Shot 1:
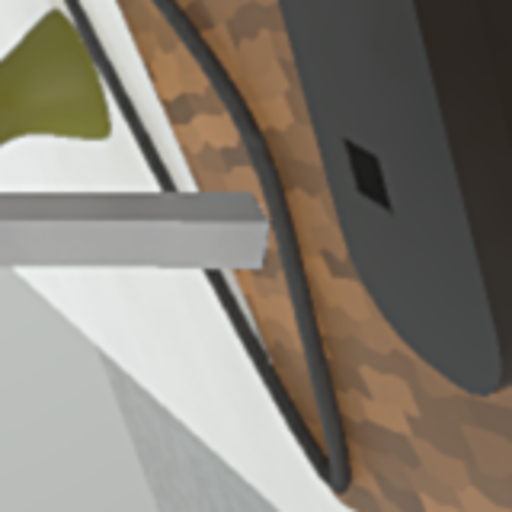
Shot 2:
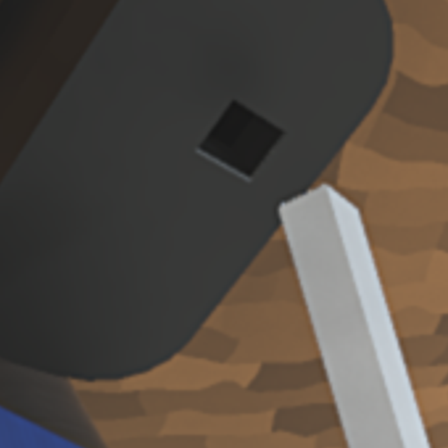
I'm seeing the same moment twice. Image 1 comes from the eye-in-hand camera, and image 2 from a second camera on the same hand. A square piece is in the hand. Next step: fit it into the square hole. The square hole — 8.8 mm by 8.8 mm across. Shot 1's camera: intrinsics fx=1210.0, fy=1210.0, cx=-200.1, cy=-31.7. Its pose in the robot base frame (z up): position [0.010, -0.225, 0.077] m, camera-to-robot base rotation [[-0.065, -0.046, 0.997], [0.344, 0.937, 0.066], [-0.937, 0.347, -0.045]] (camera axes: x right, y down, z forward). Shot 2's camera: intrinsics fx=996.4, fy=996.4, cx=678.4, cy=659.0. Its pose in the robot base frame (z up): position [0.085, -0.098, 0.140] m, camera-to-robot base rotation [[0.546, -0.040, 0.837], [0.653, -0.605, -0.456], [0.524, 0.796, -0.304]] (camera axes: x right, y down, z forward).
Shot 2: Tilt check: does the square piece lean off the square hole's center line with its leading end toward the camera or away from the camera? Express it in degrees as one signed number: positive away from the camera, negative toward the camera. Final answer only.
-15

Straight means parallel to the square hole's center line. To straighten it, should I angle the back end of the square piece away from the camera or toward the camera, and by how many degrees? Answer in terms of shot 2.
Toward the camera, 15 degrees

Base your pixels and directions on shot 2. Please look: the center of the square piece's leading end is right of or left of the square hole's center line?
right

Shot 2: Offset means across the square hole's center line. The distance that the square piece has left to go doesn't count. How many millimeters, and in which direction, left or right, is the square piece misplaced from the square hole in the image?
4.3 mm, right

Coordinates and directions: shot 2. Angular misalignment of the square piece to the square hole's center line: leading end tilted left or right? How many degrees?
right, 15°

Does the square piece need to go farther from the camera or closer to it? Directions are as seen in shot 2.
Closer to the camera, by 1.1 mm.

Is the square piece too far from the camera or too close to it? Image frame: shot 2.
Too far from the camera, by 1.1 mm.

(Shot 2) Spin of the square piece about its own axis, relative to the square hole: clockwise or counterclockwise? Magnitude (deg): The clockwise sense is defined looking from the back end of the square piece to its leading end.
clockwise, 11°

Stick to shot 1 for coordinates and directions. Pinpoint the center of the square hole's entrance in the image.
(366, 175)

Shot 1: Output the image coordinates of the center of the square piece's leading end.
(258, 229)

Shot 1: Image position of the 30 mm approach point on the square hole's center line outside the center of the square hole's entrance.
(169, 251)

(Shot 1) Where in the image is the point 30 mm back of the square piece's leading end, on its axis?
(48, 229)

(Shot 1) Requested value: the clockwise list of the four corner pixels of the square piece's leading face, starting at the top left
(253, 195), (270, 222), (263, 263), (247, 235)

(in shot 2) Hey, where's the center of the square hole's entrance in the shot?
(242, 141)

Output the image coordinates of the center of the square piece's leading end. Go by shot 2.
(317, 205)

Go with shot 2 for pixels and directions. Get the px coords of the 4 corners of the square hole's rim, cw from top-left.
(233, 101), (284, 133), (250, 179), (198, 150)

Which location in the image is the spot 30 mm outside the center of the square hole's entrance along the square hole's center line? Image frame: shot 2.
(329, 284)

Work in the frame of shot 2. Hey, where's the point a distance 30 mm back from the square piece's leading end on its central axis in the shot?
(377, 405)

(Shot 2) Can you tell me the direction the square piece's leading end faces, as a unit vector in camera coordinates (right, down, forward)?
[-0.30, -0.95, 0.07]

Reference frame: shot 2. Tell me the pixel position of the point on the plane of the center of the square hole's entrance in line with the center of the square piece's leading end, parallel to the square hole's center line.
(272, 133)

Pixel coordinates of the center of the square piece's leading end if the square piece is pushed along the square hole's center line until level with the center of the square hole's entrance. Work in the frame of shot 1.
(361, 189)

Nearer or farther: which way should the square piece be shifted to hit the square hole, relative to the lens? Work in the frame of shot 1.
Nearer

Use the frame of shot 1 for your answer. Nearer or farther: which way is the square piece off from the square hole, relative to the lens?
Farther

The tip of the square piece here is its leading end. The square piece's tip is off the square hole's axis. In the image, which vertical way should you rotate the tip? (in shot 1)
Up

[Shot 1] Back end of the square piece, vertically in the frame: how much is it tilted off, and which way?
20°, up
